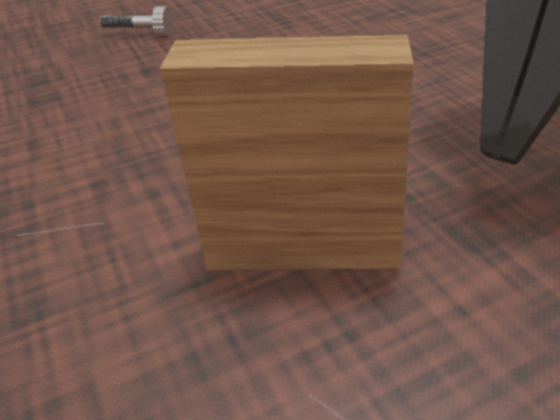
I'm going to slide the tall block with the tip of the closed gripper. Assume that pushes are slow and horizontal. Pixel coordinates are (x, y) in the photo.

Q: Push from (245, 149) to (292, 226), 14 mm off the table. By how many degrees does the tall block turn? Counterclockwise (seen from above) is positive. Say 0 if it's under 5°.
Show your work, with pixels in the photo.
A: In the photo, it goes mostly down.
The center of mass is at (297, 163). Projected to the push's height, it's at (302, 222).
The push's line passes left of the center of mass.
Pushing down, left of the center of mass, turns it counterclockwise.
Answer: 17
